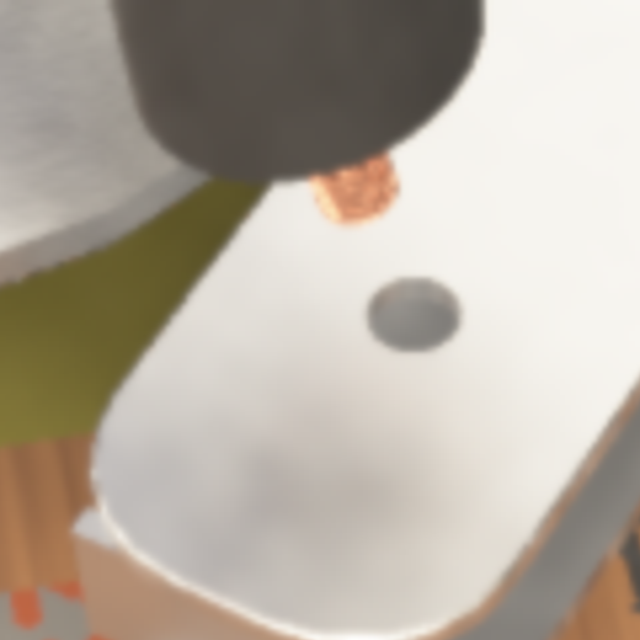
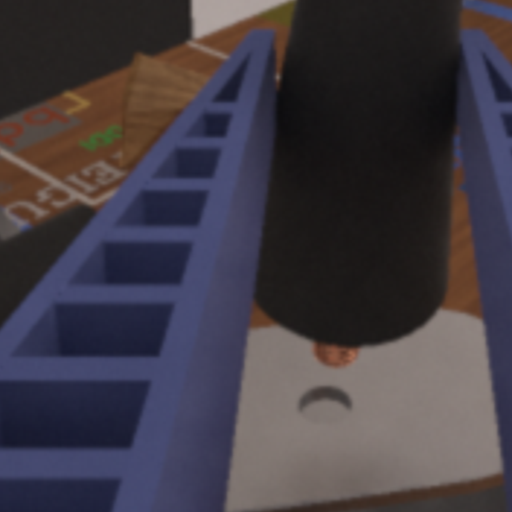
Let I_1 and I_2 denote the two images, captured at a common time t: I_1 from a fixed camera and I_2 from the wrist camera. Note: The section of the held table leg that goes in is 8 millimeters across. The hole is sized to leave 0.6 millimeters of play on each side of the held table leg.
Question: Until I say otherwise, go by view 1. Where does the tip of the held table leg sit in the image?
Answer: (359, 196)

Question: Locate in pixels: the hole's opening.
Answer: (414, 314)

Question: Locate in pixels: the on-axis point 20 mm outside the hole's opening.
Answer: (407, 167)

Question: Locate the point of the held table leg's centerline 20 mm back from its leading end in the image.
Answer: (304, 36)

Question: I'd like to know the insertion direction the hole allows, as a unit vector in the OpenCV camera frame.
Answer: [0.00, 0.44, 0.90]

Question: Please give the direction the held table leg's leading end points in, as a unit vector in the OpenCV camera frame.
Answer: [0.20, 0.45, 0.87]

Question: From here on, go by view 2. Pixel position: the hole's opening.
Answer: (324, 405)

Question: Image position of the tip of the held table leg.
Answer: (335, 349)

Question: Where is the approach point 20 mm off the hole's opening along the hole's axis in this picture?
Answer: (323, 308)

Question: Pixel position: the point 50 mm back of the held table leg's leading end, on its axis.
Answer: (366, 103)

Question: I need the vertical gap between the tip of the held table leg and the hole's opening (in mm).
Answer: 15.1 mm

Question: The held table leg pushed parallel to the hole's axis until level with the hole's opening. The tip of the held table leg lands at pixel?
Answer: (336, 422)

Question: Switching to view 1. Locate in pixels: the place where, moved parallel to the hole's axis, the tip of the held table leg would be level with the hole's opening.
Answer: (366, 305)

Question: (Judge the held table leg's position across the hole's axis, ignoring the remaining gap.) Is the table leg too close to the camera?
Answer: No.

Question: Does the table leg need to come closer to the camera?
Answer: Yes.

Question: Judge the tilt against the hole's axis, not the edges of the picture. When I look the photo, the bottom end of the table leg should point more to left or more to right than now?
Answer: left

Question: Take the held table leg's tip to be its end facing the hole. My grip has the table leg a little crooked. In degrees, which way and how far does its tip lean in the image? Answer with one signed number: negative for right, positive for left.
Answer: -11°

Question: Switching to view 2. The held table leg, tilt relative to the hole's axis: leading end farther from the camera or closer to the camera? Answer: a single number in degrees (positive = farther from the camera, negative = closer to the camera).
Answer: 10

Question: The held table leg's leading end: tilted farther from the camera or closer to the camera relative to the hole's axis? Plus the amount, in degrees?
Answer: farther, 10°
